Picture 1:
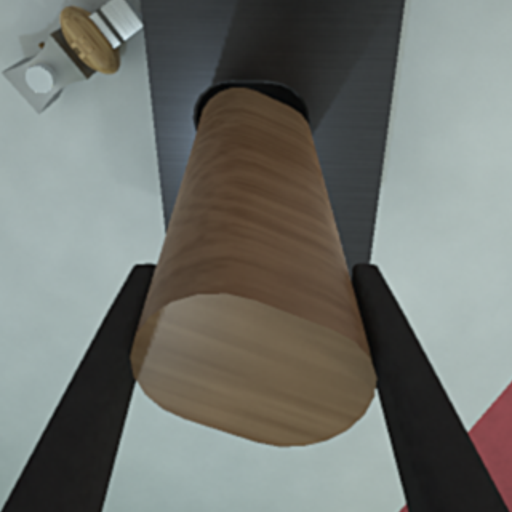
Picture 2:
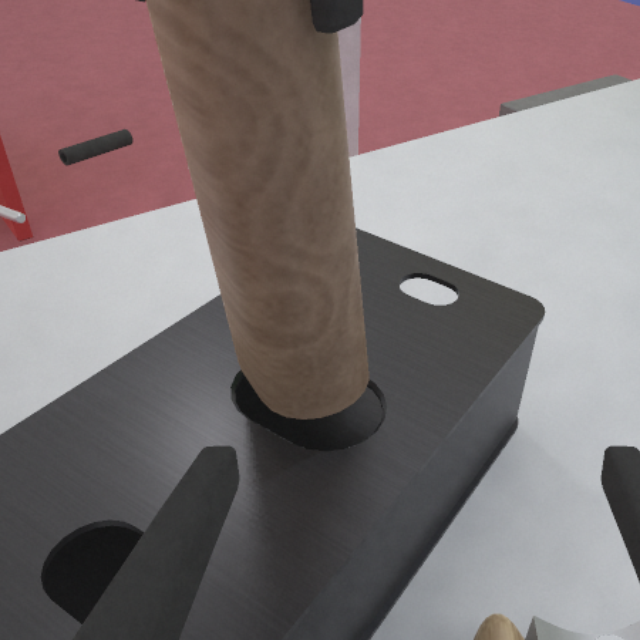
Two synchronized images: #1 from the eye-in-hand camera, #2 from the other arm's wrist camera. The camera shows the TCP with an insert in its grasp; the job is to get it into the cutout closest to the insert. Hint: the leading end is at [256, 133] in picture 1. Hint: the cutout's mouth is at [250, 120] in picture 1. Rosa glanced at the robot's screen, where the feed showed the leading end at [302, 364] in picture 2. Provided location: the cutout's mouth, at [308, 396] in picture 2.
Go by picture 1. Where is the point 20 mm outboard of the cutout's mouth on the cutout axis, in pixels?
[246, 143]
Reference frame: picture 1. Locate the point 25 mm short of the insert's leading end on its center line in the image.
[256, 161]
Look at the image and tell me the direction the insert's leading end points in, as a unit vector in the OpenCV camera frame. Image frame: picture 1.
[0.00, -0.43, 0.90]
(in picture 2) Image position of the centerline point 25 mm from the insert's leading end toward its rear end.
[289, 287]
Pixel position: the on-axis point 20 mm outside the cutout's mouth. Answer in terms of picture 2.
[306, 339]
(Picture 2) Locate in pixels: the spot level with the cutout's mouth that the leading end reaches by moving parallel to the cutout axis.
[303, 389]
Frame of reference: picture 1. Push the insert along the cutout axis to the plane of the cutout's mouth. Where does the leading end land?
[257, 123]
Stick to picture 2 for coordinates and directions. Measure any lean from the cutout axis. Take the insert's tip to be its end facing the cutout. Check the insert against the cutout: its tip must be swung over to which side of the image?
Left
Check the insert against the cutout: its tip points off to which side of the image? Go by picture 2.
Right
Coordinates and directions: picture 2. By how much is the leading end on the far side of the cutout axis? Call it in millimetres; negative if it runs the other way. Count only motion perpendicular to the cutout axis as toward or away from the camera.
3
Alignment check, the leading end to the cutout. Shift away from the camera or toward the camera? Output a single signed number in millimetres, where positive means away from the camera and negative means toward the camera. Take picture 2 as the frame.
-3
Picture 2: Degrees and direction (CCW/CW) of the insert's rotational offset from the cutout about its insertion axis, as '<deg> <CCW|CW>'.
25 CW
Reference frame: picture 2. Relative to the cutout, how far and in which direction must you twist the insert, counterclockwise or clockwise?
Twist it 25° counterclockwise.
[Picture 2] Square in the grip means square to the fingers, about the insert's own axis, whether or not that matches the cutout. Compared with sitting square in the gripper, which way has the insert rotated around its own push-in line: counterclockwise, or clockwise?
It has rotated clockwise, by 25 degrees.
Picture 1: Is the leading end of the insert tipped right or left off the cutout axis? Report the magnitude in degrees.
3° left
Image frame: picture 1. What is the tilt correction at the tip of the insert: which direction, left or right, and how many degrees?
Right, 3°
